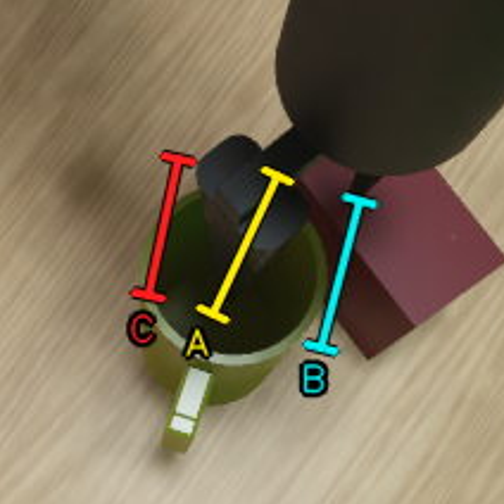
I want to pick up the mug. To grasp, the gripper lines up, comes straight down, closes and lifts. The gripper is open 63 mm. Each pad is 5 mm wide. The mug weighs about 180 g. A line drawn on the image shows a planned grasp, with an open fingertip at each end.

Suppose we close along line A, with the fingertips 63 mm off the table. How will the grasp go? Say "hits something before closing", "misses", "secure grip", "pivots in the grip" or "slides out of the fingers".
secure grip
